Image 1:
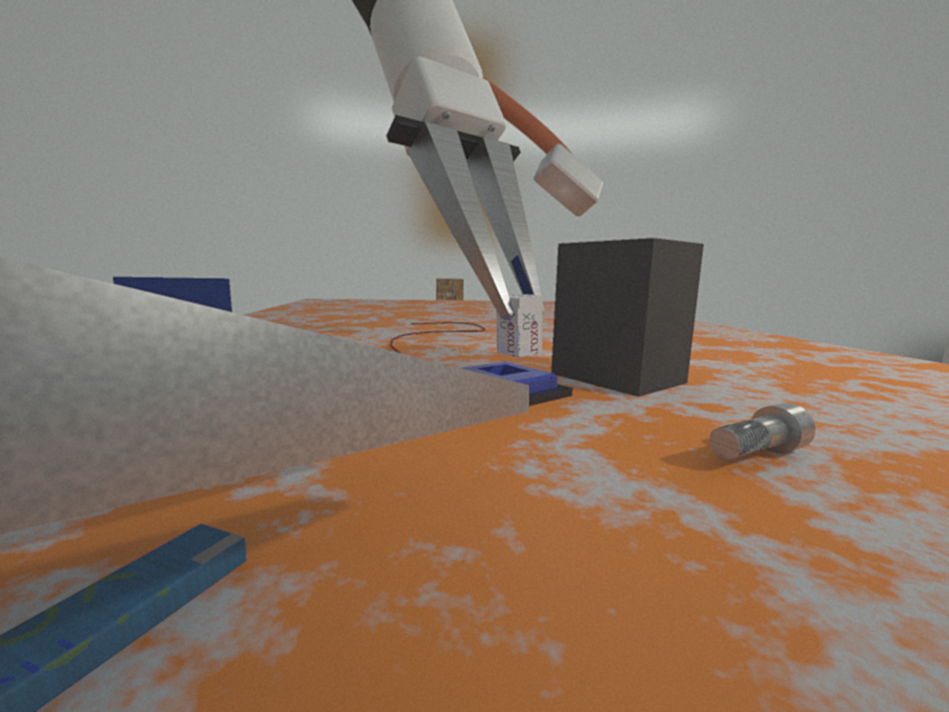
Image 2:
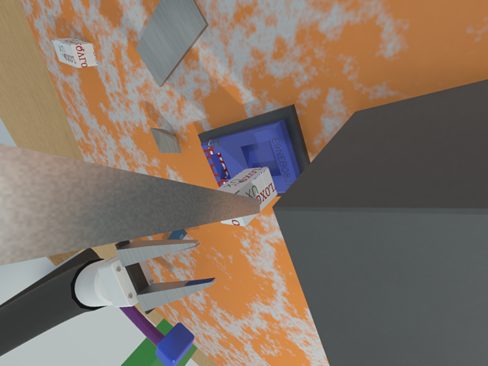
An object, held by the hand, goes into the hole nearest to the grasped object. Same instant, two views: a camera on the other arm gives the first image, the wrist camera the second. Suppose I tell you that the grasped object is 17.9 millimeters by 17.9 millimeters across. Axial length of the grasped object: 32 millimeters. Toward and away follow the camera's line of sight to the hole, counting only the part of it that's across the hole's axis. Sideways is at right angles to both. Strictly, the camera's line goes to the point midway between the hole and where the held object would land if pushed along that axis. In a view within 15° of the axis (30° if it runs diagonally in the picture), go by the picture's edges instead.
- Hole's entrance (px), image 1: (503, 369)
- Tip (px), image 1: (519, 352)
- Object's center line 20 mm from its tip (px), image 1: (519, 317)
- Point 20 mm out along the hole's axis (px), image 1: (504, 335)
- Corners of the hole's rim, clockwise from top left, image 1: (475, 368), (505, 363), (531, 371), (501, 376)
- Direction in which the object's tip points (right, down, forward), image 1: [0.03, 0.97, 0.22]
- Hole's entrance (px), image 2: (260, 160)
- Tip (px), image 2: (260, 181)
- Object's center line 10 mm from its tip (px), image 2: (251, 189)
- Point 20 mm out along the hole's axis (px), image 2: (242, 174)
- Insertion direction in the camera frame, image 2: [0.55, -0.47, 0.69]
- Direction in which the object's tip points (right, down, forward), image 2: [0.60, -0.47, 0.65]
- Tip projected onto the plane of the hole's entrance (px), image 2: (269, 173)
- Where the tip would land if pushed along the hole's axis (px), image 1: (518, 371)
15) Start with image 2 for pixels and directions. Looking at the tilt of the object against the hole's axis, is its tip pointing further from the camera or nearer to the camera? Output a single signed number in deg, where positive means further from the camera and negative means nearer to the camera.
-2.9
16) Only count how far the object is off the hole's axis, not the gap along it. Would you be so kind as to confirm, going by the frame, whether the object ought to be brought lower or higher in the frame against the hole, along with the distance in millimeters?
Higher, 10 mm
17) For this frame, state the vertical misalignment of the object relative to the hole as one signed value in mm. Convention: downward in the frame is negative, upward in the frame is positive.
-10 mm
